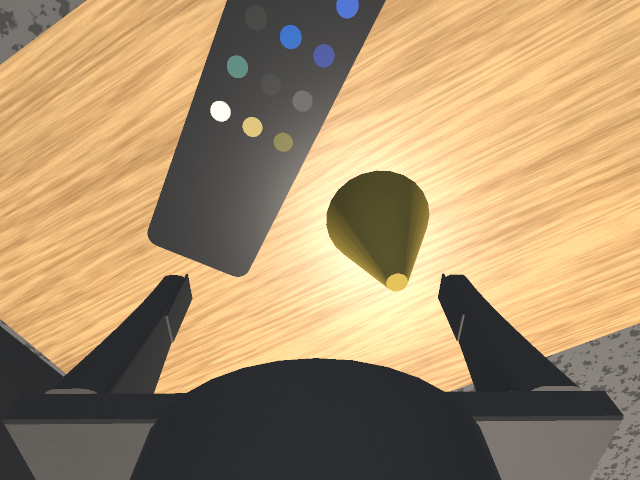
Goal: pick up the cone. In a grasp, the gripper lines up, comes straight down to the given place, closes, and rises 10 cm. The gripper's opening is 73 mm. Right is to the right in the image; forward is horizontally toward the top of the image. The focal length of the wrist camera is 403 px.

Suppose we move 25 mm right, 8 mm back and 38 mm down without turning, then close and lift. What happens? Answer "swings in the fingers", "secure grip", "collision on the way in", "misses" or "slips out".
secure grip

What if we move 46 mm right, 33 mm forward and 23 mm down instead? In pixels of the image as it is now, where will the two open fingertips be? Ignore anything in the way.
(346, 152) and (586, 152)

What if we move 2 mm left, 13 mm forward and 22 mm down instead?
(197, 213) and (421, 213)

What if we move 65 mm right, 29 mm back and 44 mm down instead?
(384, 281) and (555, 280)

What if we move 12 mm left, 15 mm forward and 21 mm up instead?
(103, 286) and (421, 285)
